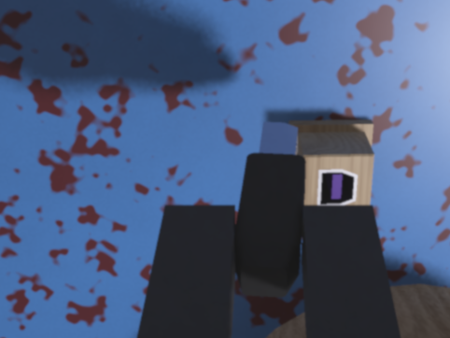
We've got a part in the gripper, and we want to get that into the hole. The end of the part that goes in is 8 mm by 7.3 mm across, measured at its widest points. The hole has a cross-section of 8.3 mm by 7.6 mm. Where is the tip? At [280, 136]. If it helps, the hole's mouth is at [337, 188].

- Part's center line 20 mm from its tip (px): [273, 200]
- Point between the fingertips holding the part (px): [268, 227]
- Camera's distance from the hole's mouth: 18.8 cm
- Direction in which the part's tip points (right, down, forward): [0.08, -0.67, 0.74]
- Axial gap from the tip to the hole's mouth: 7.4 mm
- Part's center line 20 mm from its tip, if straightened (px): [289, 179]
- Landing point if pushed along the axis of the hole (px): [277, 122]

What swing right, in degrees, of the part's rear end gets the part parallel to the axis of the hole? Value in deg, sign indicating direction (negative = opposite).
12

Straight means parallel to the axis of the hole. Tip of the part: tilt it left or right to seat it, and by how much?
Left by 12°

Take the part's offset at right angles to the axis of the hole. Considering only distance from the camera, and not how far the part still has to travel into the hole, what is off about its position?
It is too close to the camera

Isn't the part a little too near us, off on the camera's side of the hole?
Yes

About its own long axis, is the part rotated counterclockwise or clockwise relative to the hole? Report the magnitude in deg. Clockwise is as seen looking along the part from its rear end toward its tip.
1° counterclockwise

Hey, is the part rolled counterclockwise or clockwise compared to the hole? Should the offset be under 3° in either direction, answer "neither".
neither

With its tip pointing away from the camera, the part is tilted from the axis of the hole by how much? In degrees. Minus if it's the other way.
-13

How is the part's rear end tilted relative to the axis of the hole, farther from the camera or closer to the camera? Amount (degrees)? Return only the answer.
13° farther
